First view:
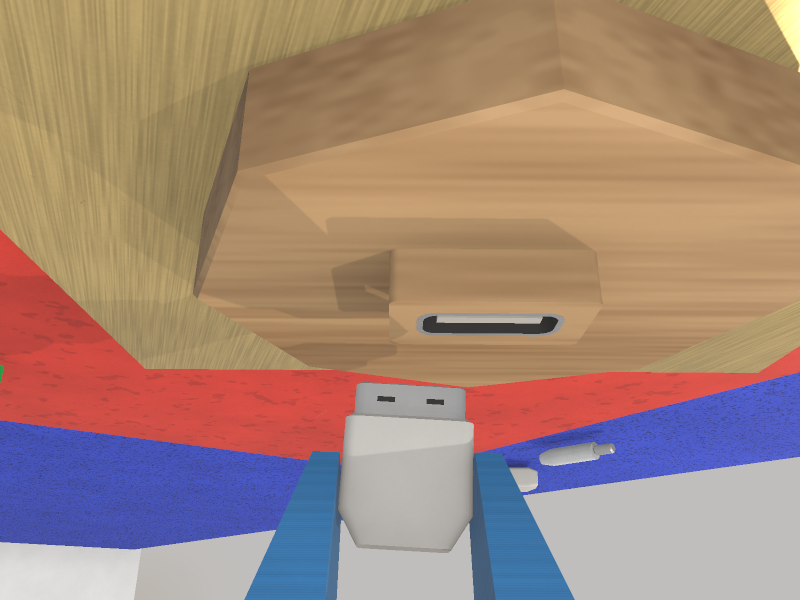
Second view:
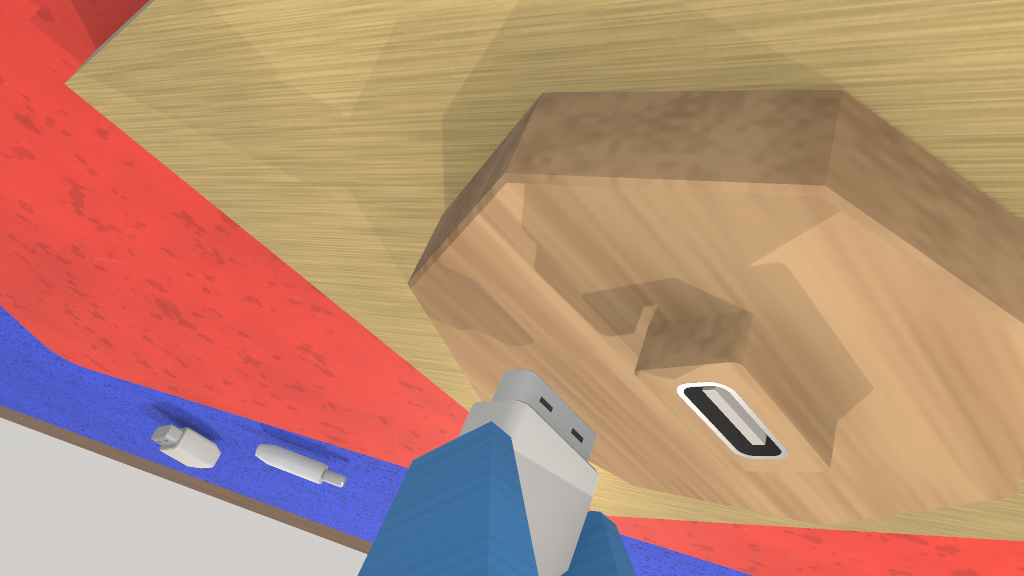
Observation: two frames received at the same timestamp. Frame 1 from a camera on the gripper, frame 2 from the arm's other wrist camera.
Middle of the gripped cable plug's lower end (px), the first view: (410, 389)
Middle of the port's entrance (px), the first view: (489, 324)
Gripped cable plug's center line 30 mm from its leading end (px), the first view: (403, 544)
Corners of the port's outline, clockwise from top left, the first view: (423, 315), (561, 316), (550, 333), (422, 333)
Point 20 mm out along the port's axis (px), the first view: (495, 443)
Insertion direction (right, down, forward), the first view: [0.00, -0.91, 0.41]
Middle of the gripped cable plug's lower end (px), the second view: (551, 405)
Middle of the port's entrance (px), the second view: (733, 422)
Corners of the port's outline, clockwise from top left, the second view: (678, 387), (722, 384), (786, 455), (742, 455)
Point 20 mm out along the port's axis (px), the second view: (708, 537)
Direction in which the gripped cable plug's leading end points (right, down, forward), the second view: [0.36, -0.76, 0.54]
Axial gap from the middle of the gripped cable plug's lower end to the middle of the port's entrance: 2.9 mm
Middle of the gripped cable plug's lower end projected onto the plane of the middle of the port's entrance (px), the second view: (556, 391)
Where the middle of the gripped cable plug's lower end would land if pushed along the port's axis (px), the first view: (410, 376)
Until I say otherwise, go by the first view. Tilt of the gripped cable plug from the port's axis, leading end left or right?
Right
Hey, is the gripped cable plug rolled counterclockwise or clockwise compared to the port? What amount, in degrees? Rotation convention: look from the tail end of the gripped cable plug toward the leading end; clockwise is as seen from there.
Clockwise, 1°
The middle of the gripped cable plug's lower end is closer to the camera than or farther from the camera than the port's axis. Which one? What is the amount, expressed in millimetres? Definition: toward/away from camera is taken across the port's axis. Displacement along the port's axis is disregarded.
Farther, 27.9 mm
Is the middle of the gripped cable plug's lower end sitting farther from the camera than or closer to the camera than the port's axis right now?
Farther
